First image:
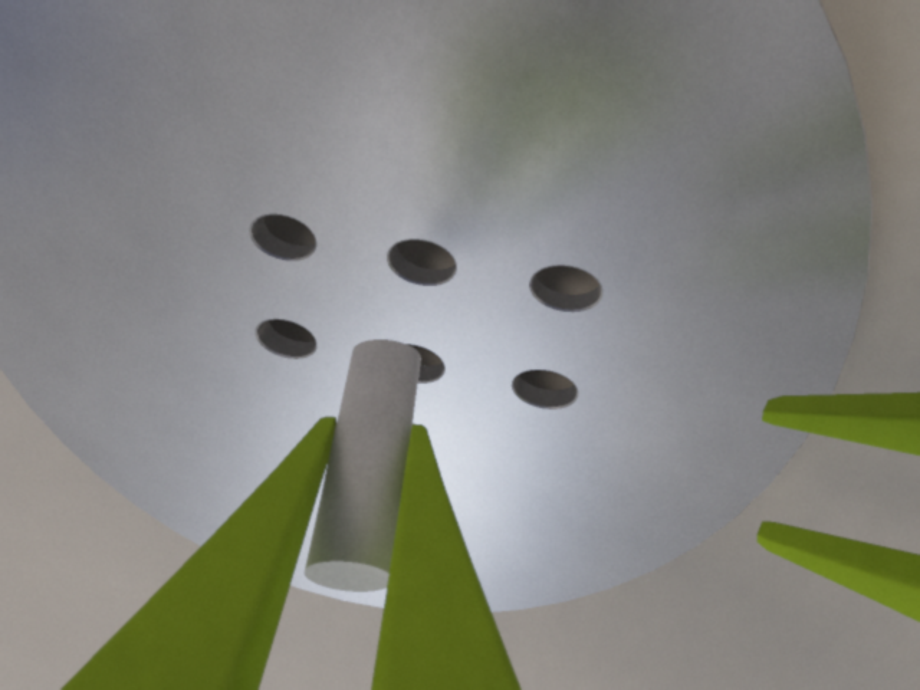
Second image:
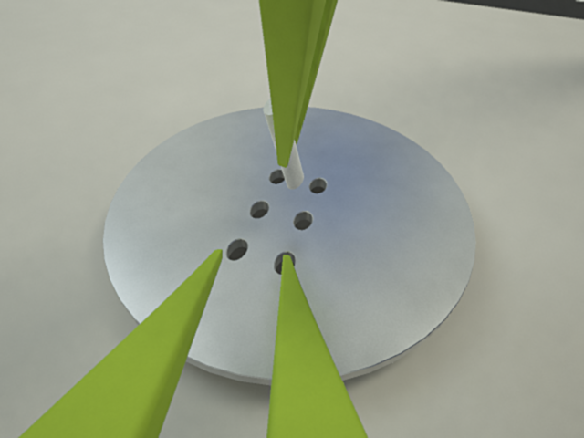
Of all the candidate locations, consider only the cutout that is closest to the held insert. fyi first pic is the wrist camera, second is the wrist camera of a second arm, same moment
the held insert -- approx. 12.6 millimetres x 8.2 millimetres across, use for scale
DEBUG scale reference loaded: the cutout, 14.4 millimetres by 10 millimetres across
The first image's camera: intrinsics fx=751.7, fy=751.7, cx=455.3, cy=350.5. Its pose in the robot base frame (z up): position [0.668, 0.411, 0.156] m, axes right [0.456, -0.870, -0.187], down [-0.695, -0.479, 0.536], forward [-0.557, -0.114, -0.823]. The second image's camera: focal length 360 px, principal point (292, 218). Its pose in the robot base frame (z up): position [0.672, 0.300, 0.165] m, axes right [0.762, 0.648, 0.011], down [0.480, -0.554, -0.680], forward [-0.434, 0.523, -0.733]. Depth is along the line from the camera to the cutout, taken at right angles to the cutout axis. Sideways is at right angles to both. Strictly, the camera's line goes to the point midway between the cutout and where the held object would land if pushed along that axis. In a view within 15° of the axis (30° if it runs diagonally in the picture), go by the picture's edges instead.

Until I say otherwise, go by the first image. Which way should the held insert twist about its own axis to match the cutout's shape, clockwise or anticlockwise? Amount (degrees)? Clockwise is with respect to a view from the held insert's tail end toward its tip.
0°

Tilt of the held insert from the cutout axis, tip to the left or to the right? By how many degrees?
Left, 11°

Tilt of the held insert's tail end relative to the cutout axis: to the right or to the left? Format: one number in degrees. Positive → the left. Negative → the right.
-11

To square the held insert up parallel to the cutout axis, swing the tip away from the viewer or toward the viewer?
Away

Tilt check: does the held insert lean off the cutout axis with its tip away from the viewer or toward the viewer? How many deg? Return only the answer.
Toward, 7°

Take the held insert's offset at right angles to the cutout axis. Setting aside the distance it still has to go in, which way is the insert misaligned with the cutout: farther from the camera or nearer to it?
Farther
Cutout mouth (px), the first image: (421, 262)
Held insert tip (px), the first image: (386, 355)
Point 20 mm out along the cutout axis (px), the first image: (397, 309)
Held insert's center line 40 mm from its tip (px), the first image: (353, 548)
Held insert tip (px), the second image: (295, 180)
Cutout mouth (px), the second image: (303, 220)
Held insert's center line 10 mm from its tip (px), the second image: (291, 165)
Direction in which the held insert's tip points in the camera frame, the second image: [0.20, 0.60, 0.78]
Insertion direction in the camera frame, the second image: [-0.01, 0.68, 0.73]
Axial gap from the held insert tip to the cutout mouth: 28 mm
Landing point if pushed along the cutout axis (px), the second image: (294, 218)
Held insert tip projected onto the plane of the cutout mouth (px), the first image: (421, 284)

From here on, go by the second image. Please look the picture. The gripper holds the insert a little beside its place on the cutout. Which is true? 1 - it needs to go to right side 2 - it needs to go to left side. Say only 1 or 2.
1

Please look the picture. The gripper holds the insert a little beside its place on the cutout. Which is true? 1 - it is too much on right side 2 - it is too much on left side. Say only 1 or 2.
2

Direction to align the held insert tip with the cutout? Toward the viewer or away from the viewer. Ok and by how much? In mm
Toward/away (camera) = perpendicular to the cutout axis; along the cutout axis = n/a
Toward, 1 mm

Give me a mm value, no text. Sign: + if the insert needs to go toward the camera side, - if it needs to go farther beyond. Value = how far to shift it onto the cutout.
1
